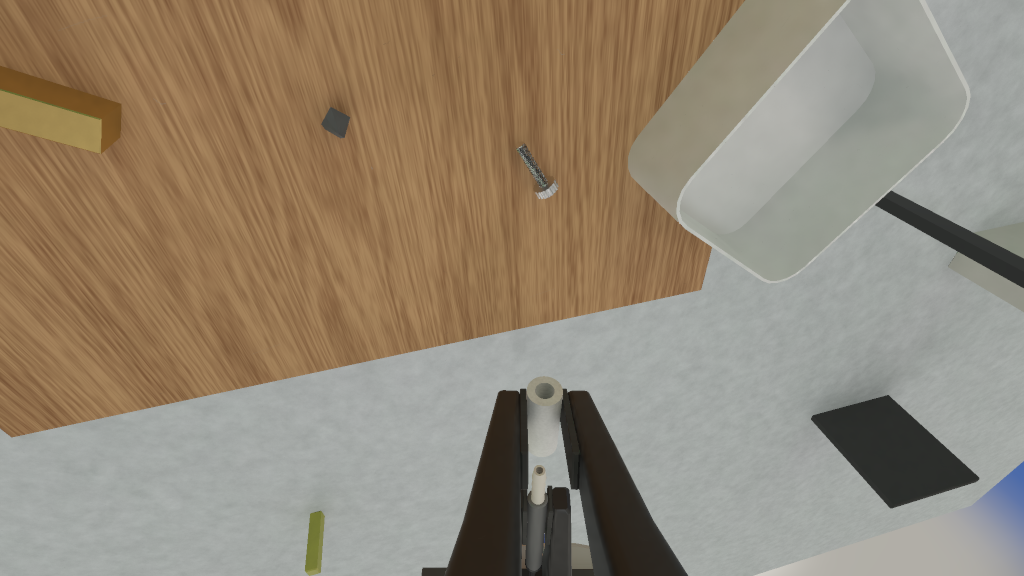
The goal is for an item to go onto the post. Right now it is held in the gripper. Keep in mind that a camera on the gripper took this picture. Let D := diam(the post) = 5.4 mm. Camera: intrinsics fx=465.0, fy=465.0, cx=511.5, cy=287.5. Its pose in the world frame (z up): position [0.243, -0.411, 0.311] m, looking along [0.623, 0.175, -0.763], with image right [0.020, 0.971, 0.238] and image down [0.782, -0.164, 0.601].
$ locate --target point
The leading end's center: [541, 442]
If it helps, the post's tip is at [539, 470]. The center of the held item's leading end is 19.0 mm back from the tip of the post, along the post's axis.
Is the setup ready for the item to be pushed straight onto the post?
Yes. It's lined up and straight, so slide it straight on.
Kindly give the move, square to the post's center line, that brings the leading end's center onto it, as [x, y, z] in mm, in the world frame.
[0.0, 0.0, 0.0]
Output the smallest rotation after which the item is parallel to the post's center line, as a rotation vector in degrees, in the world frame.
[0, 0, 0]
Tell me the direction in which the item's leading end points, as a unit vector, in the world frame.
[1.00, 0.00, -0.05]
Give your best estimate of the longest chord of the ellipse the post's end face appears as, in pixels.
12
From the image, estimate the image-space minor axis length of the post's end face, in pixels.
11
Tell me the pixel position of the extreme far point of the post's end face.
[539, 464]
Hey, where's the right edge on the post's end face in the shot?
[545, 470]
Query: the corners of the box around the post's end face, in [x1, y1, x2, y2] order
[533, 464, 545, 475]
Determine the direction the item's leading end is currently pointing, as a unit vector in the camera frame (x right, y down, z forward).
[0.01, 0.75, 0.66]
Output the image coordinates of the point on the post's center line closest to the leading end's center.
[541, 442]
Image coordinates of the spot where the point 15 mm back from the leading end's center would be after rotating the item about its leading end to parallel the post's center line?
[542, 417]
